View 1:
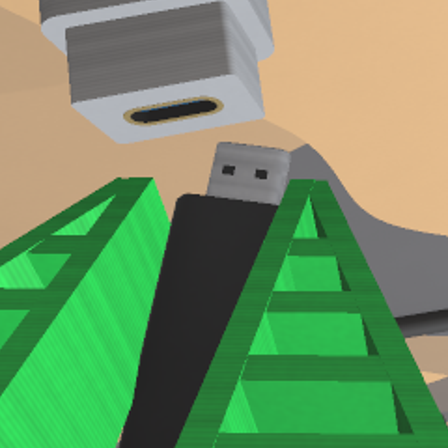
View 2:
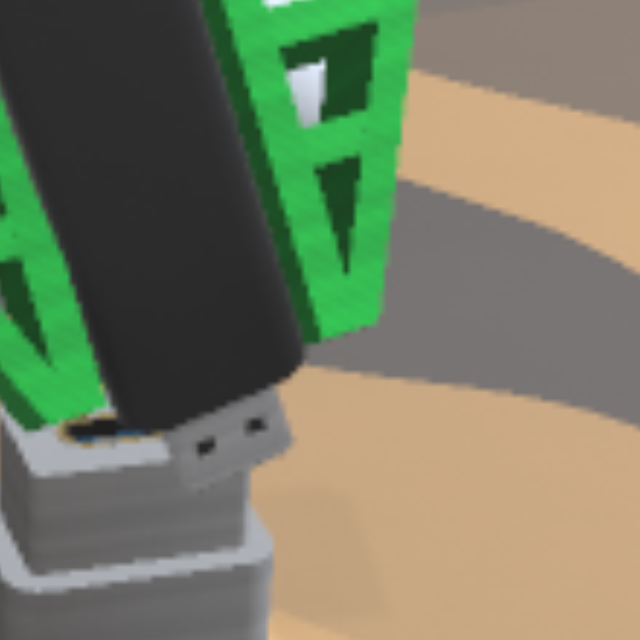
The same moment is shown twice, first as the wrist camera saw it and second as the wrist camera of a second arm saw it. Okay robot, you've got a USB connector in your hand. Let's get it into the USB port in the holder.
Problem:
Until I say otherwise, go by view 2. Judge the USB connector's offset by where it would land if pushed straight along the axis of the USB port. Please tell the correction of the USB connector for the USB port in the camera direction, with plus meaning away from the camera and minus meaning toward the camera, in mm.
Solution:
+7 mm

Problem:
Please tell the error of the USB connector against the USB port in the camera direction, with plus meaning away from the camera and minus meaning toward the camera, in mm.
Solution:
-7 mm

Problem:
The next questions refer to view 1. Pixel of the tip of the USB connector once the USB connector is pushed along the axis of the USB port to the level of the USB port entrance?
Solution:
(252, 136)

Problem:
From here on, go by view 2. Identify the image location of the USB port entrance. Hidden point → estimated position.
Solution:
(124, 427)

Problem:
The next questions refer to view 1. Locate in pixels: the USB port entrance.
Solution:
(174, 111)

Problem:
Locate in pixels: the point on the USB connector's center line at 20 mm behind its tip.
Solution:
(217, 323)

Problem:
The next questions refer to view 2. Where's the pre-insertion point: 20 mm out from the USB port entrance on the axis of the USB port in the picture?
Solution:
(135, 167)

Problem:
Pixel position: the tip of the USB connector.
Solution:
(237, 464)

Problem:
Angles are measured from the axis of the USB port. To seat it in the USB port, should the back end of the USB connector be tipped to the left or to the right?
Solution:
right

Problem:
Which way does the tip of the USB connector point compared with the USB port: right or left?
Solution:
Right

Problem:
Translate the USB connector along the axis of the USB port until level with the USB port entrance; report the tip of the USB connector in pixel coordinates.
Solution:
(236, 482)

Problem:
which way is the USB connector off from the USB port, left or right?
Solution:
right

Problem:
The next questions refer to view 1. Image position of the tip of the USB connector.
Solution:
(254, 148)

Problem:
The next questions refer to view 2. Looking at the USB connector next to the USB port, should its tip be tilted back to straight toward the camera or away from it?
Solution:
Its tip should be tilted back toward the camera.

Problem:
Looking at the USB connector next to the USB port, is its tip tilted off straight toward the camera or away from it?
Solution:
Its tip is tilted off away from the camera.
